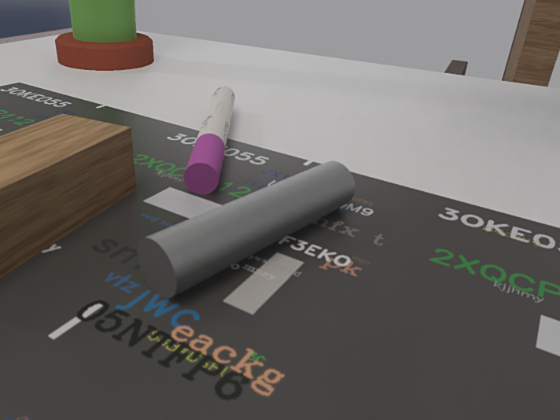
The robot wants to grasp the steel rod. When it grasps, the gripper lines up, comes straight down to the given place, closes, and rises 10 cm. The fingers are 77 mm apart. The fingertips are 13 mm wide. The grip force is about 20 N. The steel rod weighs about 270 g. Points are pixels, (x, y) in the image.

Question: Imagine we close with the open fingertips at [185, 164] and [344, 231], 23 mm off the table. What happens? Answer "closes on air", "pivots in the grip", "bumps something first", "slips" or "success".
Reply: closes on air
